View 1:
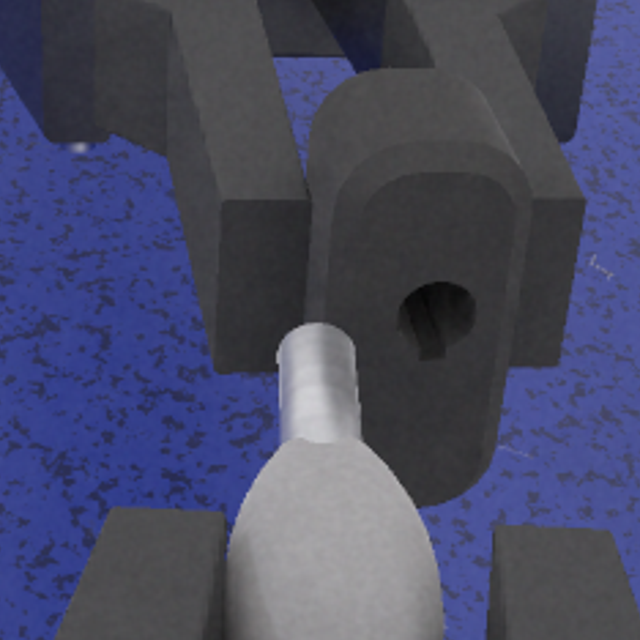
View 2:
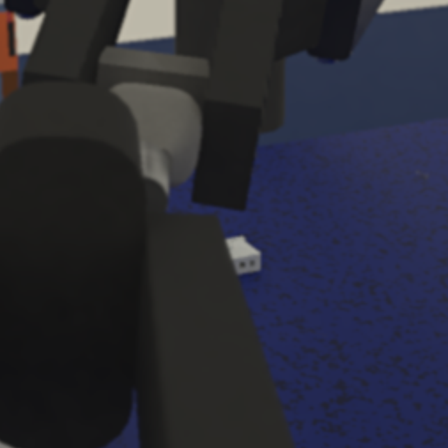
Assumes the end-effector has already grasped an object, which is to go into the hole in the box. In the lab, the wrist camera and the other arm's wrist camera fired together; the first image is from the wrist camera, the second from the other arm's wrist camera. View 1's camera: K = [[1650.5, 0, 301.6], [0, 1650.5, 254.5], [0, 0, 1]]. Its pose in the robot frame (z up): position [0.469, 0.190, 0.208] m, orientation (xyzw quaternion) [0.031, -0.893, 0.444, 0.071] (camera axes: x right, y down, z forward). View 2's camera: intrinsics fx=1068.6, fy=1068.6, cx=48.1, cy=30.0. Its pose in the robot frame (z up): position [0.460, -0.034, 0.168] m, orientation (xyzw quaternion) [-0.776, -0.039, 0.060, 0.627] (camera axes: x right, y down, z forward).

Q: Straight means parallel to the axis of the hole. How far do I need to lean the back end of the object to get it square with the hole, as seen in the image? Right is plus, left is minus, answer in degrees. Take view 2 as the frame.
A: -5°
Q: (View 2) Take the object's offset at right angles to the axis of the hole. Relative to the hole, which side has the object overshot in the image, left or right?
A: Right
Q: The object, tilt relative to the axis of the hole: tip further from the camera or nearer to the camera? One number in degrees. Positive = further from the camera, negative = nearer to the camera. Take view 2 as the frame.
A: -8
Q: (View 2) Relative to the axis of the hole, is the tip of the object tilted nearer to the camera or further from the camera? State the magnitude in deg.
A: nearer, 8°
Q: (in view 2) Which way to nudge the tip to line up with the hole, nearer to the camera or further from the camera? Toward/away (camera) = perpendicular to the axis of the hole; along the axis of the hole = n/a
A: nearer
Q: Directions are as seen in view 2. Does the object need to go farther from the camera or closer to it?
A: Closer to the camera, by 2 mm.
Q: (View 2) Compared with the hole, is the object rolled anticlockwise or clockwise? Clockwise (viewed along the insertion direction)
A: anticlockwise
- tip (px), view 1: [316, 350]
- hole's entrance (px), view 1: [436, 316]
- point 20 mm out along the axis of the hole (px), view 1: [491, 463]
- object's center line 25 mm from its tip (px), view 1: [329, 588]
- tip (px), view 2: [142, 200]
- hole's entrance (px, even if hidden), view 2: [53, 200]
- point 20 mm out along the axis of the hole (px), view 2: [56, 128]
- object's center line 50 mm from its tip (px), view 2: [150, 94]
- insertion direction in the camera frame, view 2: [-0.02, 0.33, -0.94]
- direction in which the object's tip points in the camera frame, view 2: [-0.11, 0.19, -0.98]
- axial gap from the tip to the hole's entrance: 3 mm
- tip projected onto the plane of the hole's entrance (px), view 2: [144, 212]
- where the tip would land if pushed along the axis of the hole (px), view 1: [311, 330]
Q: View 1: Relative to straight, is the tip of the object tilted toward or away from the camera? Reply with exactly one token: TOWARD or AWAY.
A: TOWARD
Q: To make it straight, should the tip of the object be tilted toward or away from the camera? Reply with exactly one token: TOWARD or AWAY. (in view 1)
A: AWAY
